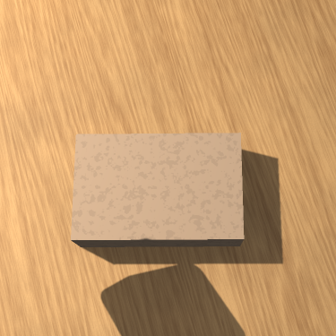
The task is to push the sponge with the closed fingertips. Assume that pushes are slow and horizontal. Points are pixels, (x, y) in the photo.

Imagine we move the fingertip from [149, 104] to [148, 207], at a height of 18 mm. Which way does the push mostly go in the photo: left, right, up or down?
down

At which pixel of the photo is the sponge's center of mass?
[159, 191]

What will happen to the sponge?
It slides, and turns counterclockwise by about 20° (seen from above).
